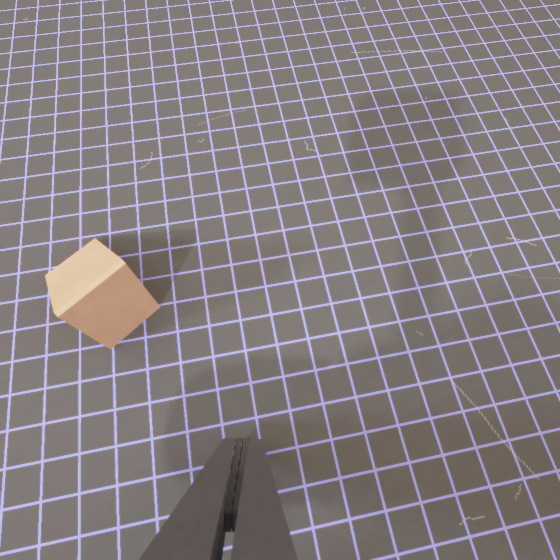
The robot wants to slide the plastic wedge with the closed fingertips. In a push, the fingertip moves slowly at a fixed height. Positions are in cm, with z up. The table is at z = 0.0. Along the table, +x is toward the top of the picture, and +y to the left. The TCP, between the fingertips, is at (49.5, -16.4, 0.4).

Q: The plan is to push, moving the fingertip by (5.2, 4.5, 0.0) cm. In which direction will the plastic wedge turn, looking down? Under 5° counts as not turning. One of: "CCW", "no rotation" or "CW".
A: CCW

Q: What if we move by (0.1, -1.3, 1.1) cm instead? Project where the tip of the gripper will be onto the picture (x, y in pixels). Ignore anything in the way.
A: (282, 441)

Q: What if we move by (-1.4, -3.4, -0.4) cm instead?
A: (344, 491)
